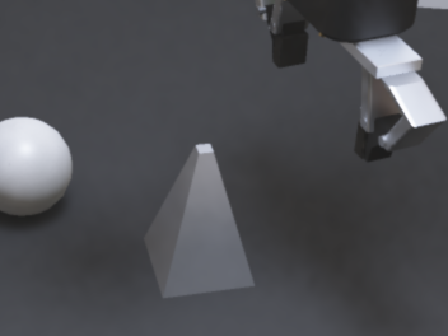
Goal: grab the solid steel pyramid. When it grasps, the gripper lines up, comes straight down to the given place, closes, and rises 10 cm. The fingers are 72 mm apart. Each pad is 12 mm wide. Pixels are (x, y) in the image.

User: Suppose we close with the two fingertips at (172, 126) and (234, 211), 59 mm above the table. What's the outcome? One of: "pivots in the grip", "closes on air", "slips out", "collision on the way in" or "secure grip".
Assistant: secure grip
